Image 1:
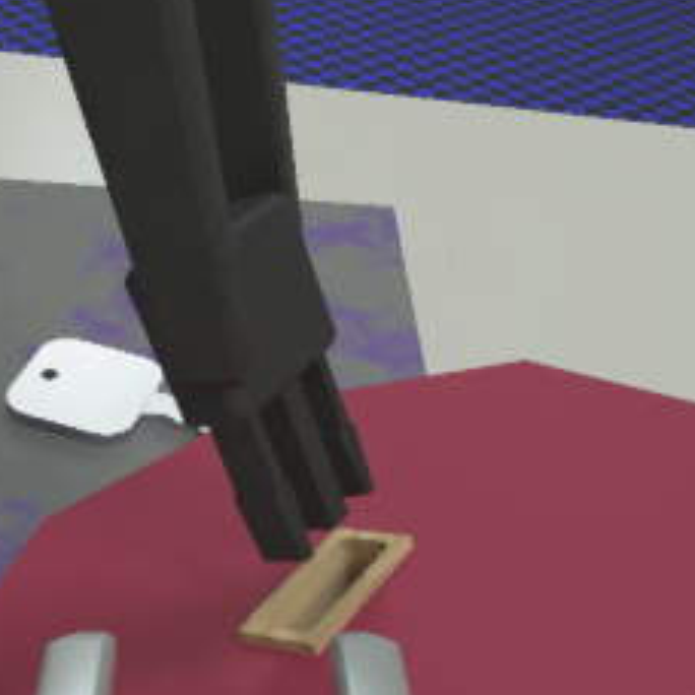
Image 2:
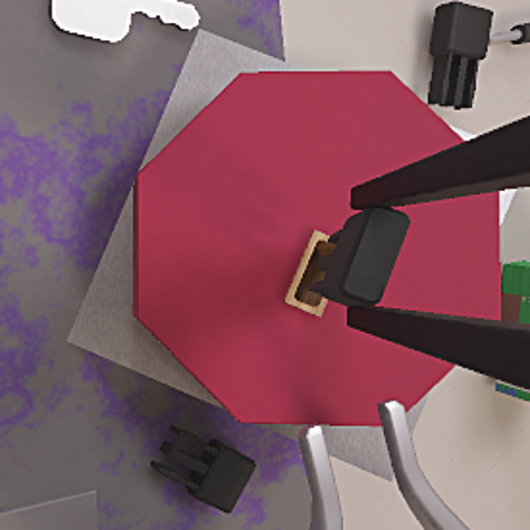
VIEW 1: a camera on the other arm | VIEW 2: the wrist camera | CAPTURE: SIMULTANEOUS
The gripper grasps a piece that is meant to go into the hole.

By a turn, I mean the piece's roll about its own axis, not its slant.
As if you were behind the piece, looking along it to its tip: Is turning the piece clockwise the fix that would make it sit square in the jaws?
no
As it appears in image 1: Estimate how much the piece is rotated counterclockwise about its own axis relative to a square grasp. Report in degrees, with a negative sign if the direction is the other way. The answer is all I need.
-19.2
